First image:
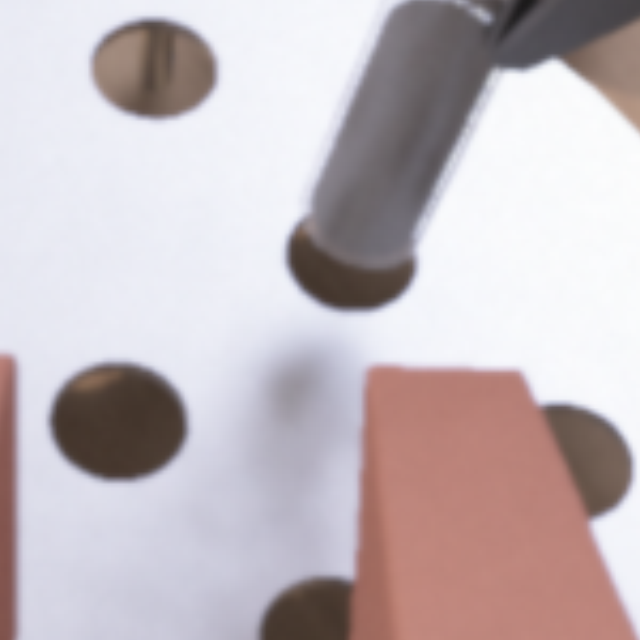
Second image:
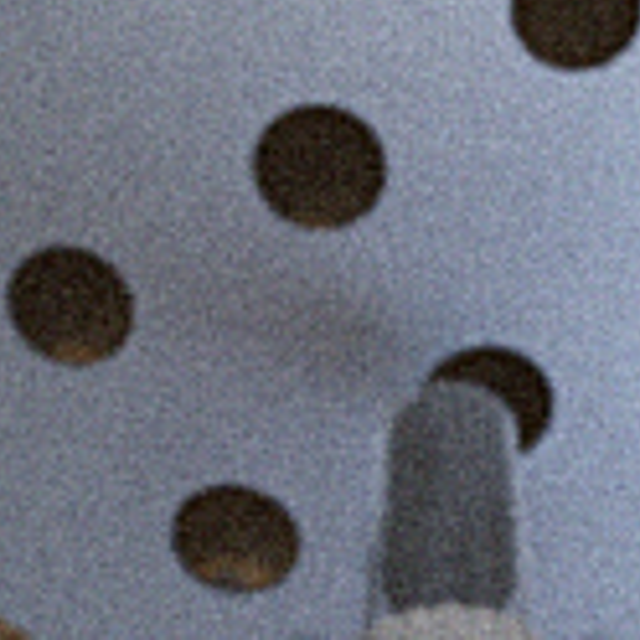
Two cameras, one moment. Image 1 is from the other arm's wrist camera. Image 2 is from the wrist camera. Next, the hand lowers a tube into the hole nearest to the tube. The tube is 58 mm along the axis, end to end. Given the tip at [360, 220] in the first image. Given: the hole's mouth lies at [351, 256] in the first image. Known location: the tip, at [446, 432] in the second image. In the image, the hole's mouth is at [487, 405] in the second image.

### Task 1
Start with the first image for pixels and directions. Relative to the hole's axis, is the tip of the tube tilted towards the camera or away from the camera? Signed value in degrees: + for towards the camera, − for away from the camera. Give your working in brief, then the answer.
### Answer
Tip at [360, 220]
30 mm back along its center line: [434, 56]
If it were straight, that would be at [391, 60]
The difference has a component of 14.6 px away from the camera
At about 7.12 px/mm, that's 14.6 / 7.12 = 2.1 mm
Its back end leans asin(2.1 / 30) = 4° that way, so its tip points towards the camera
Answer: 4

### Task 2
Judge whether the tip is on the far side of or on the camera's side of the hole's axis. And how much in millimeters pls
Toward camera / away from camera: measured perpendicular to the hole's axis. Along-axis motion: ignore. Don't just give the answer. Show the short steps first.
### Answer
The first image: tip at [360, 220], hole at [351, 256]
The second image: tip at [446, 432], hole at [487, 405]
Let g be the gap along the axis, d the offset away from the first image's camera, and s the offset to the right in the first image
s ≈ 0.1 mm
In the first image it looks 4.5 mm out along the axis: 0.58 g + 0.82 d = 4.5
In the second image it looks -4.8 mm across the axis (right is positive): 0.93 d - 0.36 s = -4.8
Solving: g = 15.0 mm, d = -5.1 mm
Answer: 5.1 mm to the camera's side

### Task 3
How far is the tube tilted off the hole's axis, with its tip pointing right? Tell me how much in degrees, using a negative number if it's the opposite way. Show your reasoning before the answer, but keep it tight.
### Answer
Tip at [360, 220]
30 mm back along its center line: [434, 56]
If it were straight, that would be at [391, 60]
The difference has a component of 41.1 px right
At about 9.12 px/mm, that's 41.1 / 9.12 = 4.5 mm
Its back end leans asin(4.5 / 30) = 9° that way, so its tip points left
Answer: -9

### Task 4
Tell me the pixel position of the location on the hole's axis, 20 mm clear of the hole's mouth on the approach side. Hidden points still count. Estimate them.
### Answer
[370, 161]

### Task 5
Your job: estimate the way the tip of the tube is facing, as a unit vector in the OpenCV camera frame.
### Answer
[-0.20, 0.51, 0.84]

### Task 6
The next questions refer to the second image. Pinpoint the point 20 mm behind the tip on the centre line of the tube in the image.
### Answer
[447, 518]

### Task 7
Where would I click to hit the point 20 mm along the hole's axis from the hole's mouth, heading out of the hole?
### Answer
[489, 458]

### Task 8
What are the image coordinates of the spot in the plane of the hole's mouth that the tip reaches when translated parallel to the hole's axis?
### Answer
[448, 395]

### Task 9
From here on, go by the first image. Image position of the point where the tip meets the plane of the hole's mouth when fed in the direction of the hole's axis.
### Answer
[346, 289]
